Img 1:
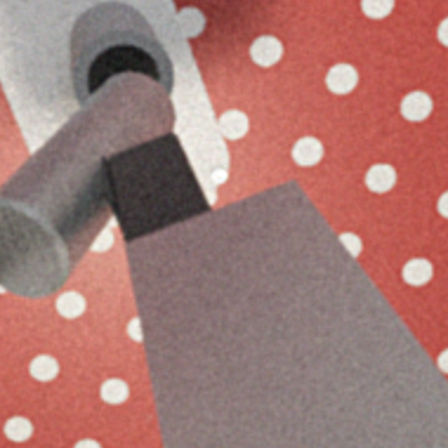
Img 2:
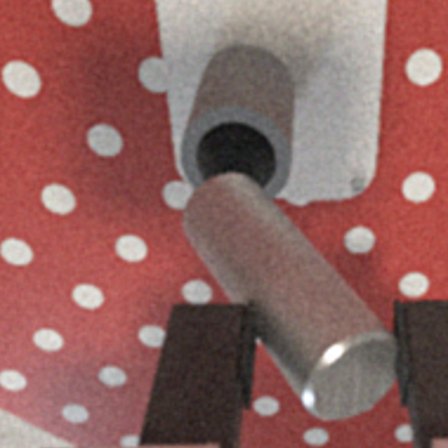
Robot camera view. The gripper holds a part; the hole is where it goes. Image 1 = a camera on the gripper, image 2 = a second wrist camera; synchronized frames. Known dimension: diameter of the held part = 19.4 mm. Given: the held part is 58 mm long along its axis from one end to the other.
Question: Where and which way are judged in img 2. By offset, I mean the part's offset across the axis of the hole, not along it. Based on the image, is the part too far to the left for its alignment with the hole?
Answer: Yes
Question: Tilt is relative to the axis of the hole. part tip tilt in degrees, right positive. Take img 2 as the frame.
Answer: -28
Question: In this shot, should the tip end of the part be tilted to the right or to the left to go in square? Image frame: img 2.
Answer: It should be tilted to the right.
